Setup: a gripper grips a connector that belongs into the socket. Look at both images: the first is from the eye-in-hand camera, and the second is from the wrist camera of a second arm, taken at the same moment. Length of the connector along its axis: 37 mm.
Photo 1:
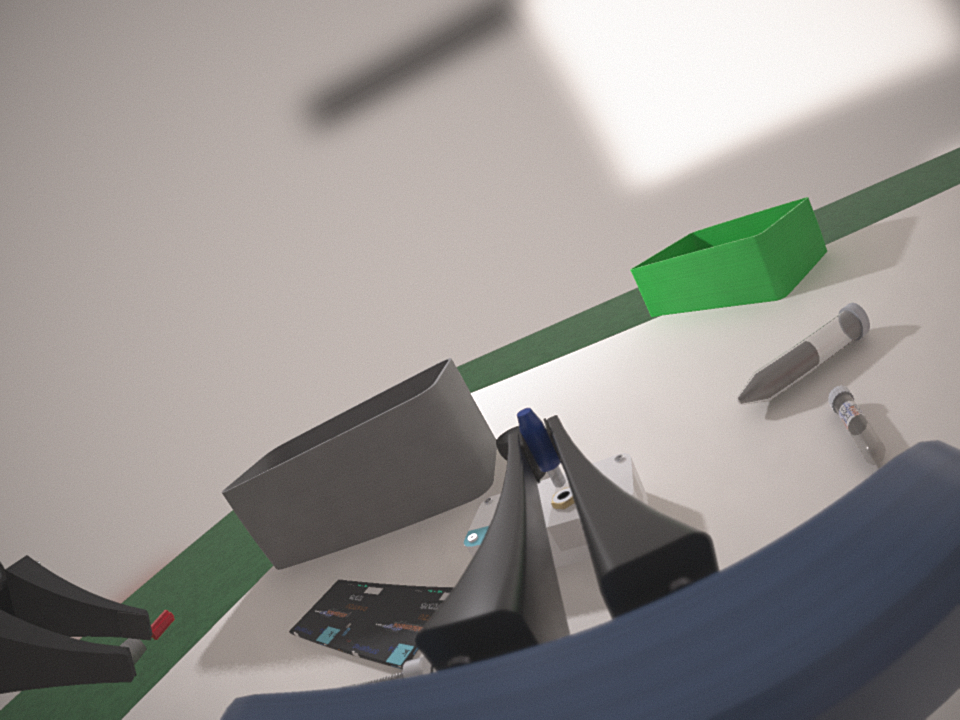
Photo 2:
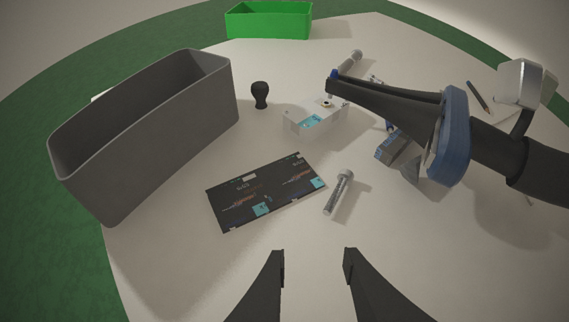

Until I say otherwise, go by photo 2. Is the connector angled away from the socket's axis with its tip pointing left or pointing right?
Left
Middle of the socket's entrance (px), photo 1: [563, 495]
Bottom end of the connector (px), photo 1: [560, 484]
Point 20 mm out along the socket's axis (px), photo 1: [544, 458]
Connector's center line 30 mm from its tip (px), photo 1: [531, 426]
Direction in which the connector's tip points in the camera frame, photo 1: [0.46, 0.86, 0.22]
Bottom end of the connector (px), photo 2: [329, 98]
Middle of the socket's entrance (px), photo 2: [326, 102]
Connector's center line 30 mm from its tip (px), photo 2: [334, 75]
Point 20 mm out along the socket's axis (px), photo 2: [328, 88]
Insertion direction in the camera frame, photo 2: [0.01, 0.66, 0.75]
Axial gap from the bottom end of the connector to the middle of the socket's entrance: 6.9 mm
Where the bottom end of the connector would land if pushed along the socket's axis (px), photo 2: [329, 103]
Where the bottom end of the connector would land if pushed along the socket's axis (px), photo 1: [567, 497]
